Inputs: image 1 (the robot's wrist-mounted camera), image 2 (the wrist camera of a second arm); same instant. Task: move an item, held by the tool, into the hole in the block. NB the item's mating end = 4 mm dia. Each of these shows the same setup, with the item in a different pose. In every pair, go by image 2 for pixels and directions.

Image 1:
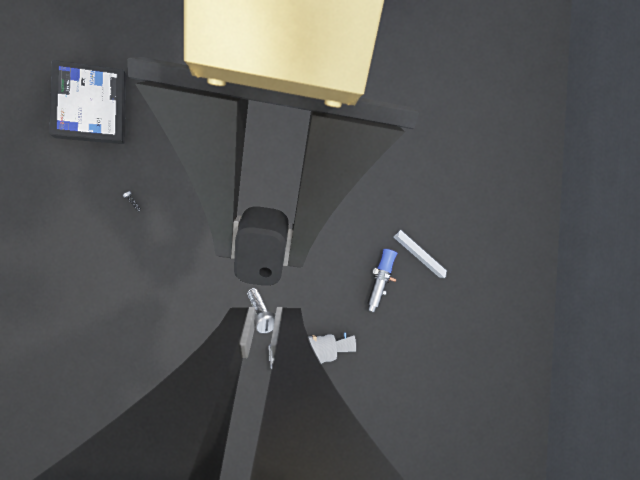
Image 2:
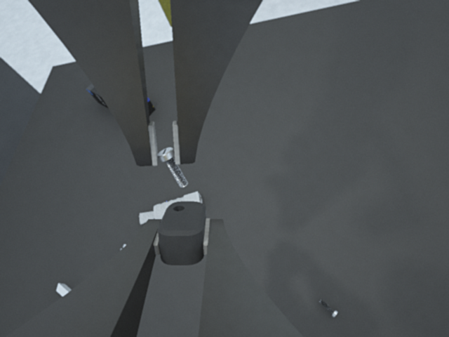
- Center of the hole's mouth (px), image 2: [178, 208]
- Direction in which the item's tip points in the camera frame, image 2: [0.39, 0.81, 0.44]
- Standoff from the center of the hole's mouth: 12.4 mm

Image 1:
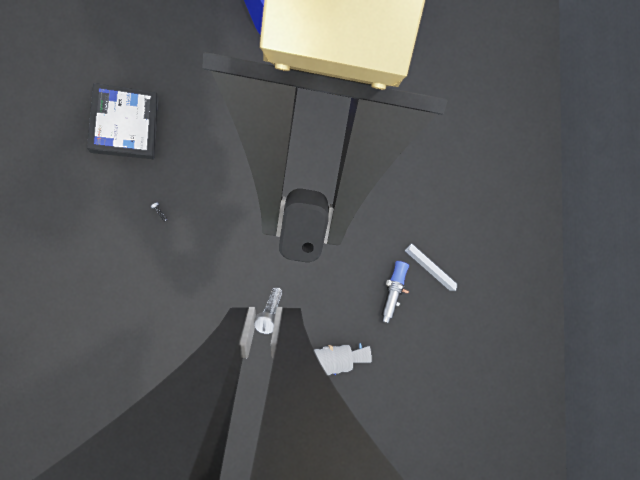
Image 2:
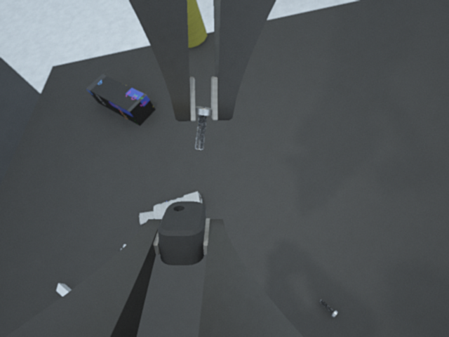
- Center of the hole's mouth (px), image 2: [178, 208]
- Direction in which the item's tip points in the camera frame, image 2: [-0.13, 0.94, 0.31]
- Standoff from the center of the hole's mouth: 28.6 mm

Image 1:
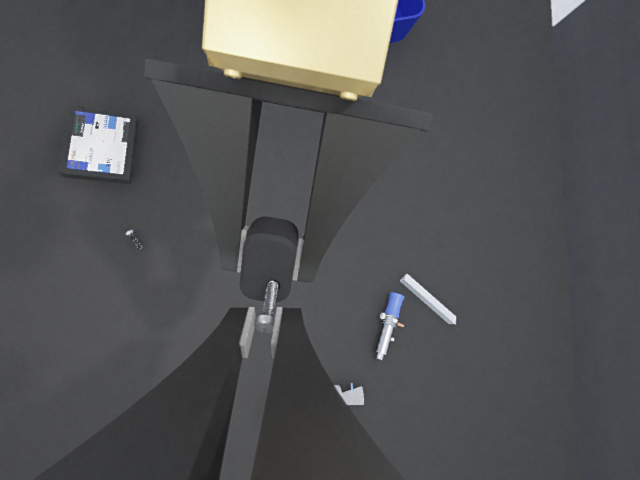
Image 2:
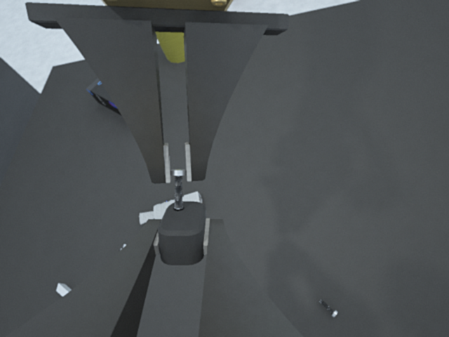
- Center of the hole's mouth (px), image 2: [178, 208]
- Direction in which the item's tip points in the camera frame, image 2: [0.00, 1.00, 0.00]
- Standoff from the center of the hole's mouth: 0.7 mm

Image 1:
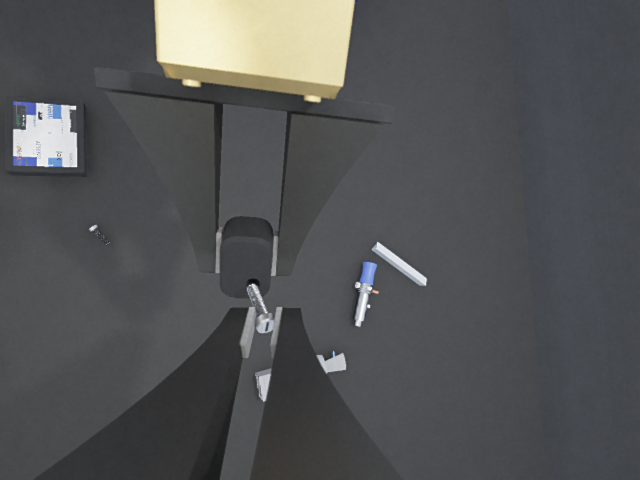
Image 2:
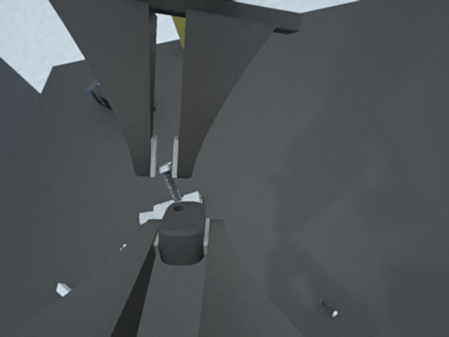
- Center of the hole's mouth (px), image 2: [178, 208]
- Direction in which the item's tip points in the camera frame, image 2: [0.33, 0.92, 0.20]
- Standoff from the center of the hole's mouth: 5.0 mm
